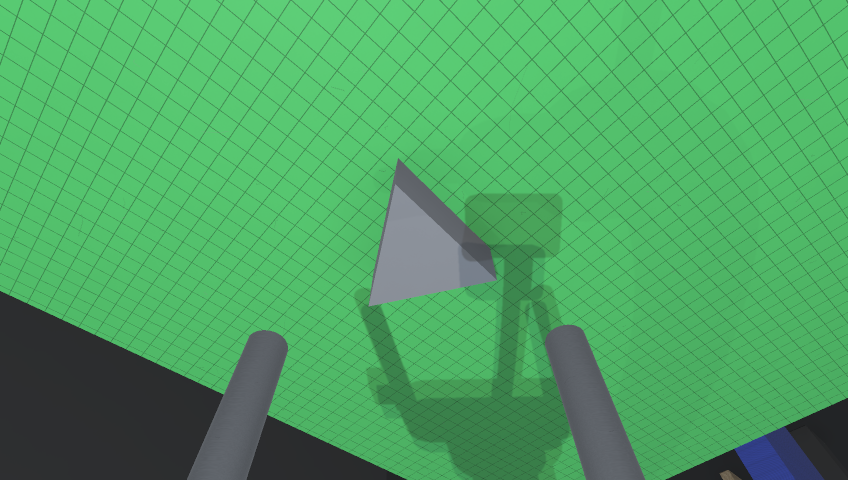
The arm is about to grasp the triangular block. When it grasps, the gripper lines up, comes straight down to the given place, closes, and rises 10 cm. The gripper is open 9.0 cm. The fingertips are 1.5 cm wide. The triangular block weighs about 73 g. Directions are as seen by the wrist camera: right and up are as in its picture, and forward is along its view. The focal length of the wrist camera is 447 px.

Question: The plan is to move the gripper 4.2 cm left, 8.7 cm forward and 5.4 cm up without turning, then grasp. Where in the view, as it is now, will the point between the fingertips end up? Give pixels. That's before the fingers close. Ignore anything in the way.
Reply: (342, 206)

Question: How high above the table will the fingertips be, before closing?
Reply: 1.0 cm

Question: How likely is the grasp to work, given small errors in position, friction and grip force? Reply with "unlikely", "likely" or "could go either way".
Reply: unlikely

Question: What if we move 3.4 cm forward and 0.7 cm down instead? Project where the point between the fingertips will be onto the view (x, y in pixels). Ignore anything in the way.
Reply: (417, 341)

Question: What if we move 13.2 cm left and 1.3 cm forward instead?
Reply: (69, 334)

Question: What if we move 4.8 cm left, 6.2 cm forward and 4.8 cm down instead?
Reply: (320, 411)

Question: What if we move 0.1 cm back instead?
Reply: (416, 341)
